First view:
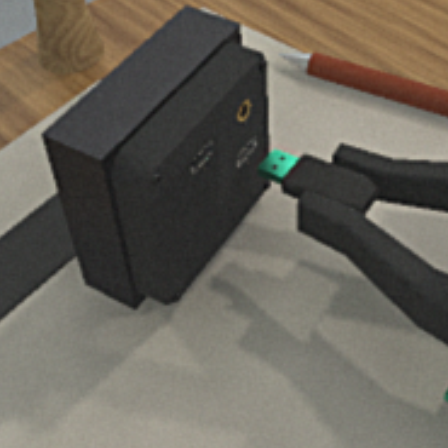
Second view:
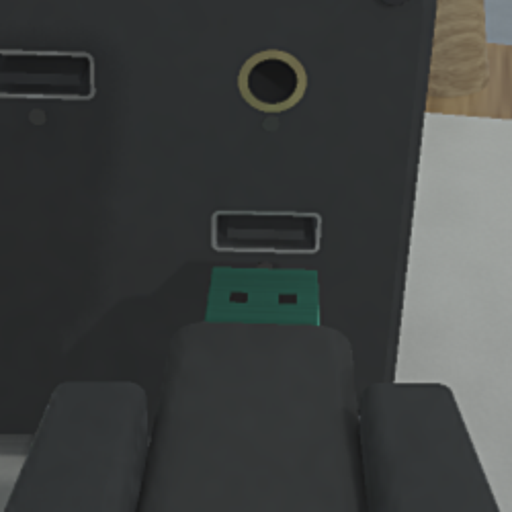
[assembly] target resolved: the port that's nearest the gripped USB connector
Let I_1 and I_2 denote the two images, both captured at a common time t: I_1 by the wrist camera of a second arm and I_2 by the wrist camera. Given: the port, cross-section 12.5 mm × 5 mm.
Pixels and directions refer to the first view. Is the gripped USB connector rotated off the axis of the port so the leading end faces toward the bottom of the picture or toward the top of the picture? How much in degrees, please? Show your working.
Leading end at (266, 161)
30 mm back along its center line: (335, 189)
If it were straight, that would be at (337, 190)
The difference has a component of 0.4 px toward the top of the picture
At about 2.78 px/mm, that's 0.4 / 2.78 = 0.1 mm
Its rear end leans asin(0.1 / 30) = 0° that way
=> 0°
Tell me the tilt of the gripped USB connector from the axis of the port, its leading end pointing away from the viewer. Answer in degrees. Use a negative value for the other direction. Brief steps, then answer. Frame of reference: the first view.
If it were straight, the gripped USB connector would be seen about 68° from end-on
It's seen about 64° from end-on
Its rear end leans 68 - 64 = 4° toward the viewer, so its leading end points away from the viewer
=> 4
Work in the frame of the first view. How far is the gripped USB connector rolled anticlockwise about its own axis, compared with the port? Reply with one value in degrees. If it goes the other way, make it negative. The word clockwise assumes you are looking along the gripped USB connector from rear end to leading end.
1
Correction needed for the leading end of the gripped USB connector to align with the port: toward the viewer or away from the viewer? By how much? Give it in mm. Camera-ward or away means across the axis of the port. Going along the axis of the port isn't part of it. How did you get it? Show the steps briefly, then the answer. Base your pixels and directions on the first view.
The first view: leading end at (266, 161), port at (246, 151)
The second view: leading end at (264, 284), port at (266, 231)
Let g be the gap along the axis, d the offset away from the first view's camera, and s the offset downward in the first view
s ≈ 0.9 mm
In the first view it looks 8.2 mm out along the axis: 0.92 g + 0.4 d = 8.2
In the second view it looks -0.3 mm across the axis (right is positive): 0.61 d - 0.79 s = -0.3
Solving: g = 8.6 mm, d = 0.7 mm
=> 0.7 mm toward
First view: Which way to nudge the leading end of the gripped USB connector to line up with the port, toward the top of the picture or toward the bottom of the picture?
up
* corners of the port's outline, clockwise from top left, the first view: (255, 136), (255, 146), (238, 166), (237, 156)
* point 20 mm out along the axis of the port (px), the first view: (292, 170)
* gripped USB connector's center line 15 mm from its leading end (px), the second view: (259, 376)
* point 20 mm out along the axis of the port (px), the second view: (267, 347)
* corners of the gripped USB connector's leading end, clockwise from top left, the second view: (212, 265), (317, 268), (316, 302), (212, 299)
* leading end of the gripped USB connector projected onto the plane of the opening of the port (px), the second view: (264, 239)
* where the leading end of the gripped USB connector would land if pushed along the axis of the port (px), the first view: (246, 154)
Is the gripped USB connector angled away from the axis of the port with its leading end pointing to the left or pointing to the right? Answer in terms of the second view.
right
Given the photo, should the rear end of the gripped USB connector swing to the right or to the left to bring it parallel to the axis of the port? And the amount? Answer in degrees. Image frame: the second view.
2° right
